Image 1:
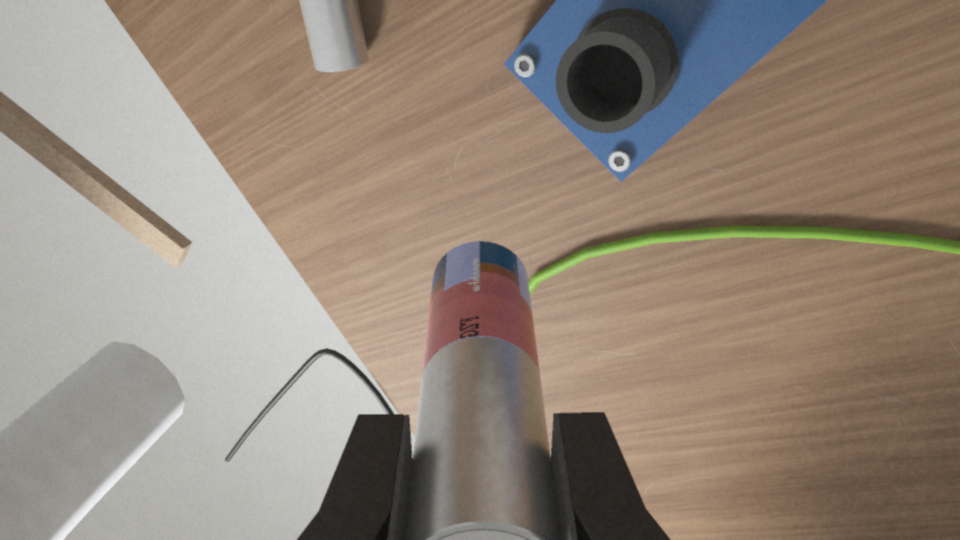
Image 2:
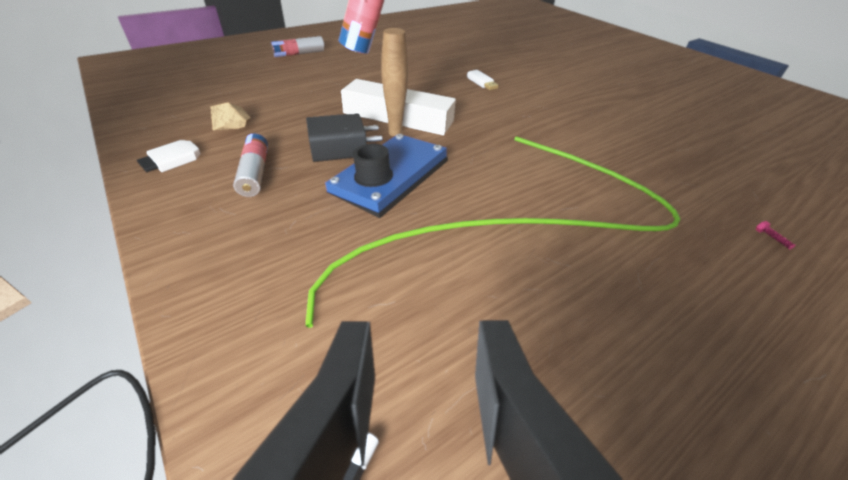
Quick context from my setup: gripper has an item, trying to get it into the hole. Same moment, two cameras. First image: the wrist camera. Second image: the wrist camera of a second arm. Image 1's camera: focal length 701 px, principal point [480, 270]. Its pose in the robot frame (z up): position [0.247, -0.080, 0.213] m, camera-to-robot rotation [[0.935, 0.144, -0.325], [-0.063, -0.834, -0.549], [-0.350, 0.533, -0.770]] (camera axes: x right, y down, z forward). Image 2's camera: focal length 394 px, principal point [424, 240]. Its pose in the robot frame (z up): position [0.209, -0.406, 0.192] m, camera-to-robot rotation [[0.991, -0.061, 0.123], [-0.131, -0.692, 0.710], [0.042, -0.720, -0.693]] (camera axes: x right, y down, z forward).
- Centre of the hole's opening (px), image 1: [603, 84]
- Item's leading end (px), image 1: [480, 282]
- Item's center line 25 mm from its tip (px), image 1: [480, 362]
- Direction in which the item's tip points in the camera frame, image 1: [0.00, -0.49, 0.87]
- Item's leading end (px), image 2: [353, 46]
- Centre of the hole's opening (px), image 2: [370, 152]
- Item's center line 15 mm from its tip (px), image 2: [361, 20]
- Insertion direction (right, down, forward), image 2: [0.03, 0.75, 0.66]
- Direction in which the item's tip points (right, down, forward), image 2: [-0.38, 0.74, 0.55]
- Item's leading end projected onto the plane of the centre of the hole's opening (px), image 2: [369, 163]
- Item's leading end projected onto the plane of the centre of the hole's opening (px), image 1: [596, 144]
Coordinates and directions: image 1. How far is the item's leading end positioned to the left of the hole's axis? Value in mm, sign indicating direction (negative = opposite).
1
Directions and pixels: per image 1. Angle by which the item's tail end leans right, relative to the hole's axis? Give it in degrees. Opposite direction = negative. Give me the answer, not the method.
24
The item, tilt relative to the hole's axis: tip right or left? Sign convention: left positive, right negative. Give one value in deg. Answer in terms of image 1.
24
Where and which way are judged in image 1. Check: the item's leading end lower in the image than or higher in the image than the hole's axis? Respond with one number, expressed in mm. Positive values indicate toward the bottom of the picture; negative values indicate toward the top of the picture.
17
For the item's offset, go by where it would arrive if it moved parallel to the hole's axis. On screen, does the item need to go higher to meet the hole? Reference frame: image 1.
Yes
